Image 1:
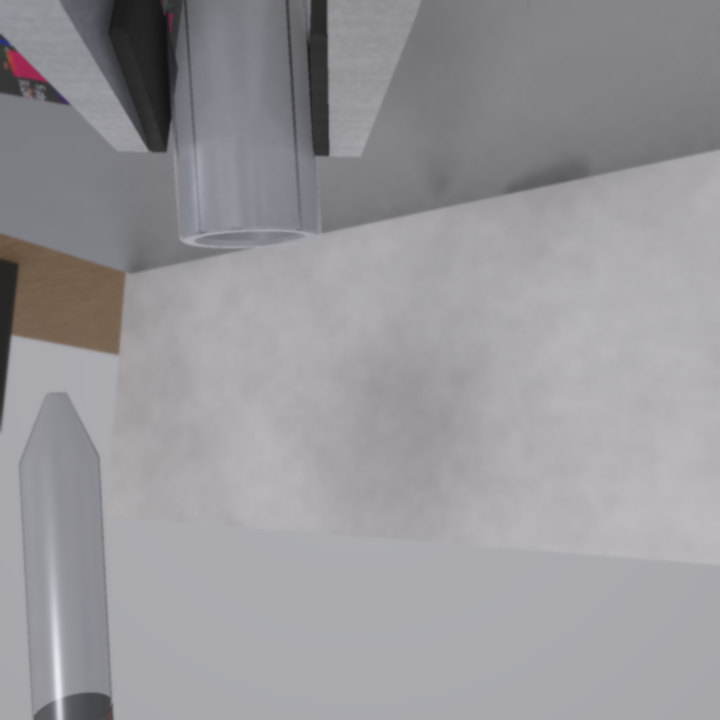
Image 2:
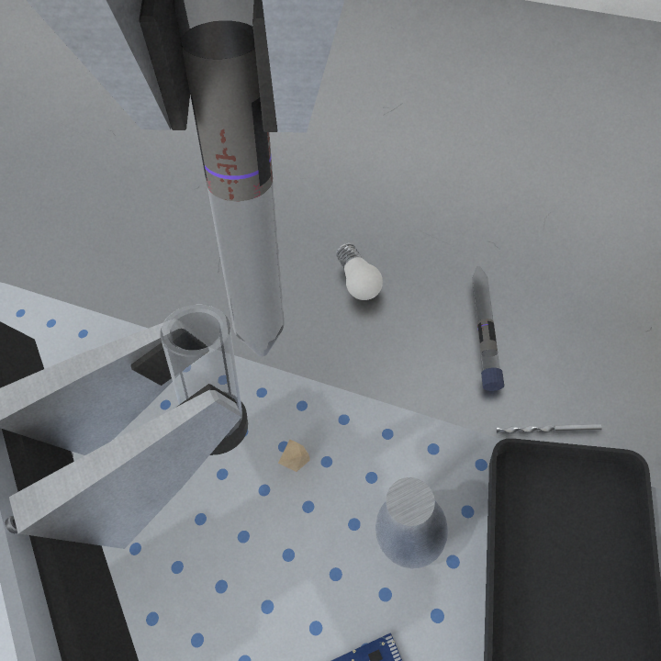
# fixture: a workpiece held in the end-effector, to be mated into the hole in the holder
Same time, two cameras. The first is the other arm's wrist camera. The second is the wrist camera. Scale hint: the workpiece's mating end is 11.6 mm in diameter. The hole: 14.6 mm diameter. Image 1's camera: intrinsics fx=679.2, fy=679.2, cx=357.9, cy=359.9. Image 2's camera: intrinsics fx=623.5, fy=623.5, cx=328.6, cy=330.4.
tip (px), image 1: [56, 393]
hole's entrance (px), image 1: [251, 239]
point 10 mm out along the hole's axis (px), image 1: [256, 308]
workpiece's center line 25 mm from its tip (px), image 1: [64, 552]
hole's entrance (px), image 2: [195, 328]
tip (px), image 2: [262, 351]
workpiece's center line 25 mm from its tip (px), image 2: [252, 278]
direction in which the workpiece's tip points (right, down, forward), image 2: [0.00, 0.63, 0.78]
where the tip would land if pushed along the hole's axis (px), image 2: [266, 401]
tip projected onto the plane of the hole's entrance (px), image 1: [45, 256]
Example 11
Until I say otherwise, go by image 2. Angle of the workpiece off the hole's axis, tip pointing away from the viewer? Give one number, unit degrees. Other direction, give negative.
1
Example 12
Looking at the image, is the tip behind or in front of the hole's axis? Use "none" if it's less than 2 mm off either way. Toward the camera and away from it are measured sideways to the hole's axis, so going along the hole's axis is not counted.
in front
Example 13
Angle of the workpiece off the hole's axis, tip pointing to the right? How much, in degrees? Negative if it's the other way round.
2
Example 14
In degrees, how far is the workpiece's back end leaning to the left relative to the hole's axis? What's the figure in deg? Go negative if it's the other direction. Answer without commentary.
2
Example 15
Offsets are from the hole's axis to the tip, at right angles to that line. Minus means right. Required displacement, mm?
16.2 mm
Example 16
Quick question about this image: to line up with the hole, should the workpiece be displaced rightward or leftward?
It should be displaced leftward.
